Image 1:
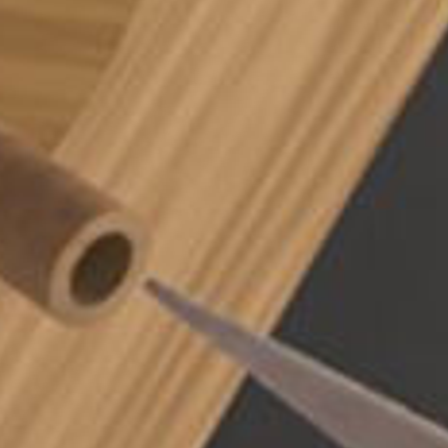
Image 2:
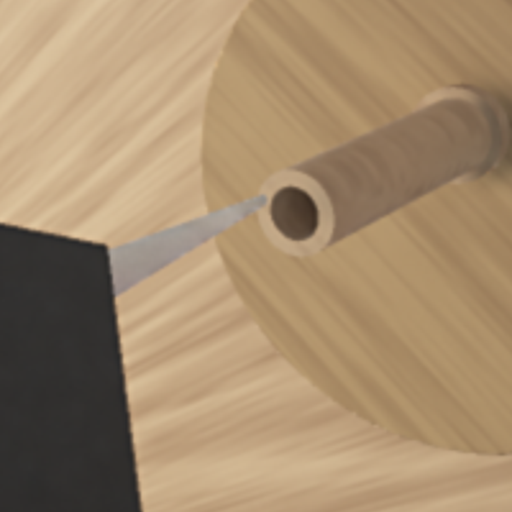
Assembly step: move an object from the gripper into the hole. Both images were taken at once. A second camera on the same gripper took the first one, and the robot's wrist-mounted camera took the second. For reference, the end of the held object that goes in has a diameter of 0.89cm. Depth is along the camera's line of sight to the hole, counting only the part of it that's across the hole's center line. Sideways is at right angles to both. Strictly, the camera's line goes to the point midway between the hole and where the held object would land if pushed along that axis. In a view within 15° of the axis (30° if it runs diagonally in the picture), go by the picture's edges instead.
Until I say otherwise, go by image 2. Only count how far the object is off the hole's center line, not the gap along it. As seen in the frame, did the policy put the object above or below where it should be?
Above
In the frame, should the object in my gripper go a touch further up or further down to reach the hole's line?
down
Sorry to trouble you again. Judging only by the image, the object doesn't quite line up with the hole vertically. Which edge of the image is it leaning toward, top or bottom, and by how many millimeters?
Top, 4 mm
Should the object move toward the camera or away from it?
toward
